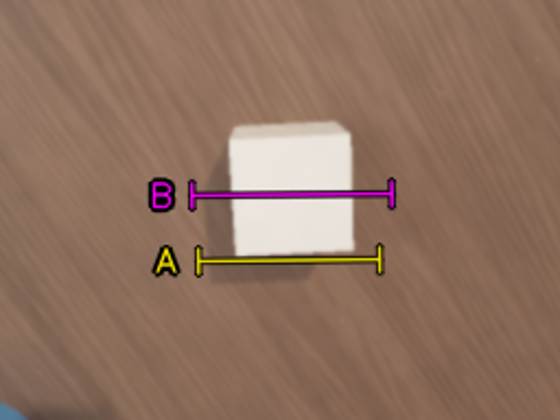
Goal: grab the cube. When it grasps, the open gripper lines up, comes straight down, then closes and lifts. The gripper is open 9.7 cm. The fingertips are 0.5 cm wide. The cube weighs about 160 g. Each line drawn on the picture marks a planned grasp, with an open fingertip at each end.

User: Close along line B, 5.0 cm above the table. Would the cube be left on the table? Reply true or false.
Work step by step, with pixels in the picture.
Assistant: Open fingertips: (192, 195) and (391, 193)
Way in: clear.
The fingers overlap it by 0.6 cm from their tips.
Width at the pads: 5.6 cm
Once gripped, the pads press on it head-on.
Weight: about 160 g
Center of mass: (289, 183), 0.1 cm horizontally from the middle of where it's gripped
The pads can hold that.
Answer: false
